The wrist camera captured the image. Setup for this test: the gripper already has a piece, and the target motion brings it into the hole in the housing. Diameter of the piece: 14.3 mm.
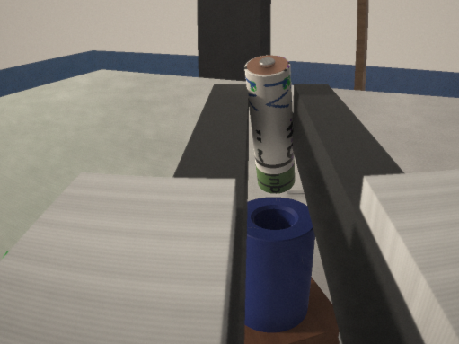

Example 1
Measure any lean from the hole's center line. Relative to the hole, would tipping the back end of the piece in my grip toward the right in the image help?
Yes
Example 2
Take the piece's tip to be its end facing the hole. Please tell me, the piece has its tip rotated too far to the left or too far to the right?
Too far to the right.
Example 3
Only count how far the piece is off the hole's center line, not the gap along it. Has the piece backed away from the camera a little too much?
Yes
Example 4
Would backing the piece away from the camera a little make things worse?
Yes
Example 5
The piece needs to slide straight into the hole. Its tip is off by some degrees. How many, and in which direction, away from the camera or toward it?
17.3 degrees, away from the camera.
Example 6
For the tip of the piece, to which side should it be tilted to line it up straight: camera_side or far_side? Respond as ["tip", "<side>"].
["tip", "camera_side"]
